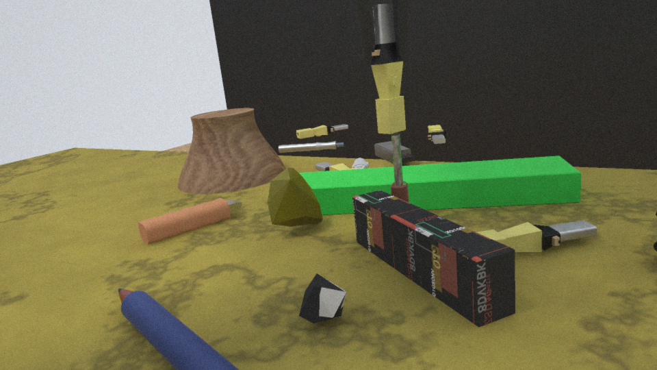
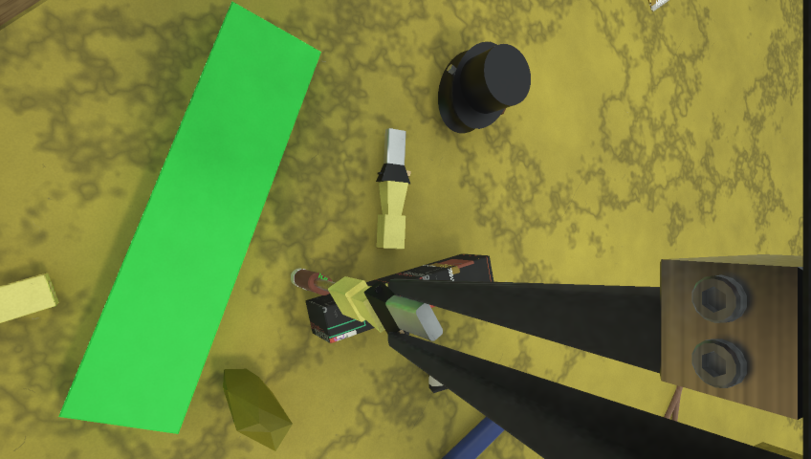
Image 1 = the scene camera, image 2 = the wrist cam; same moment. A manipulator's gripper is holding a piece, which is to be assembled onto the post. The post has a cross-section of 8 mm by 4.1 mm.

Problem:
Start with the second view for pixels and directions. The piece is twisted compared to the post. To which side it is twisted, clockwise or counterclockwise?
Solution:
Clockwise
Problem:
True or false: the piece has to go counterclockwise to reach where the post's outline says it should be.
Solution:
True.
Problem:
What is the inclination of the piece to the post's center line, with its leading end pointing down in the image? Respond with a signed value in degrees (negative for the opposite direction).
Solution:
0
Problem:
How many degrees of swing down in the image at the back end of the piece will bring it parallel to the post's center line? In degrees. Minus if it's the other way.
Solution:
0
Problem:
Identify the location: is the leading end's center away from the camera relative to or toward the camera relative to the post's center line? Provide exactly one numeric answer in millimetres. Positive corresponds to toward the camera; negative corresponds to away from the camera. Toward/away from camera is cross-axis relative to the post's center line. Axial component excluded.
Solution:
0.2
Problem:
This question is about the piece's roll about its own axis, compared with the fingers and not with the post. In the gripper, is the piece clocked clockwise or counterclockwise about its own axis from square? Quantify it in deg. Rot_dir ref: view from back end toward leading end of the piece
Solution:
Counterclockwise, 31 degrees
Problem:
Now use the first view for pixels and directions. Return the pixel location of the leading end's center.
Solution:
(392, 131)
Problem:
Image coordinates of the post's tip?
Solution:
(395, 134)
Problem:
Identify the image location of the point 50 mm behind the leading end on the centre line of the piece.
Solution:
(385, 37)
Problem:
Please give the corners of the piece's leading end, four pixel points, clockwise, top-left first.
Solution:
(377, 133), (393, 129), (406, 129), (390, 134)
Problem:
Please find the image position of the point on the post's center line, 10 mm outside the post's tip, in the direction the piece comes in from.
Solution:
(394, 116)
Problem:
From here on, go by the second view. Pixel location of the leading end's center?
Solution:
(344, 295)
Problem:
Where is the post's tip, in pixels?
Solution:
(344, 290)
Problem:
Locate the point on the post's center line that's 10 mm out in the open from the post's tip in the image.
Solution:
(353, 293)
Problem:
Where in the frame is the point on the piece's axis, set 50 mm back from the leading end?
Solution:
(402, 313)
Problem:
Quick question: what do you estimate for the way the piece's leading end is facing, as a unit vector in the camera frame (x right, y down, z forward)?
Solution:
[-0.49, 0.00, 0.87]
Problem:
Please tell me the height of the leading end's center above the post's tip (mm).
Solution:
1.6 mm
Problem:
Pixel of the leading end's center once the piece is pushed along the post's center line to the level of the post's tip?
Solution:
(342, 295)
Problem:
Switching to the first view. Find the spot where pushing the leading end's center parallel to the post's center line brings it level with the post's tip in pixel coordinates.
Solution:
(392, 134)
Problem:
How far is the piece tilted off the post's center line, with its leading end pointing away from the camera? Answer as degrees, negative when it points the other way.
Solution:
0
